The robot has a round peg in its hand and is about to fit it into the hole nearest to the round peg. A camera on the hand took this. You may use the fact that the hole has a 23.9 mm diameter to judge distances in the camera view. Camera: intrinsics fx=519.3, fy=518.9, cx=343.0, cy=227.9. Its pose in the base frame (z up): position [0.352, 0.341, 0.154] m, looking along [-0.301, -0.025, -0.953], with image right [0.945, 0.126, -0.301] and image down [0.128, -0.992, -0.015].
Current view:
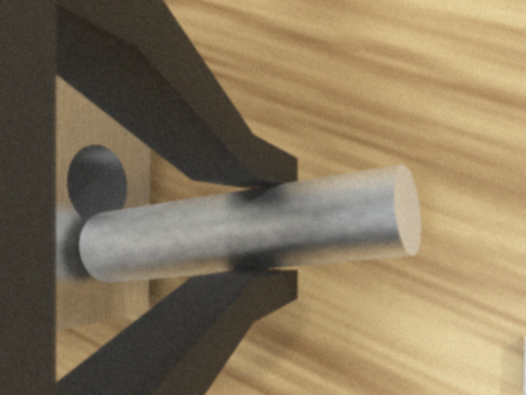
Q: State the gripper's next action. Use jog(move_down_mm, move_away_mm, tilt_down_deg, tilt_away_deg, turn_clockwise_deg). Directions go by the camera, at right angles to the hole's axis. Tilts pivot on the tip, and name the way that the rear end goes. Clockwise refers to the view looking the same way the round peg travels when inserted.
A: jog(-18.4, 0.9, 6, 5, 0)

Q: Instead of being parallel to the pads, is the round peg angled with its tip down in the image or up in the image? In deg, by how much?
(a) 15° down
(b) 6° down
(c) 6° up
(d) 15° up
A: b

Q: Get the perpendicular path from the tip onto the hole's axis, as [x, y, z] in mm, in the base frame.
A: [-2.4, 18.3, 0.0]

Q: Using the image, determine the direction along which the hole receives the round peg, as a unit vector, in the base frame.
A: [-0.99, -0.13, 0.00]

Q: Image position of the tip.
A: [109, 247]

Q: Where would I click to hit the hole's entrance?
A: [99, 185]

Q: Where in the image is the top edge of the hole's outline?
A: [98, 144]

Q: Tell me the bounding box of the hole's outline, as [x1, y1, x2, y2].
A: [67, 144, 127, 224]

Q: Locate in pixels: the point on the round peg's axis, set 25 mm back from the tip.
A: [176, 238]

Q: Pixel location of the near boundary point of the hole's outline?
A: [67, 182]

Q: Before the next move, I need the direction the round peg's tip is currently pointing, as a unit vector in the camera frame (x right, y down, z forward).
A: [-0.92, 0.11, 0.39]

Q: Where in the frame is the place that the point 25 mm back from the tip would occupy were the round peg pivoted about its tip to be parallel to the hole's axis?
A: [182, 248]

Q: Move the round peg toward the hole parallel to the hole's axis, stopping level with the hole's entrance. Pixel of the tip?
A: [98, 247]
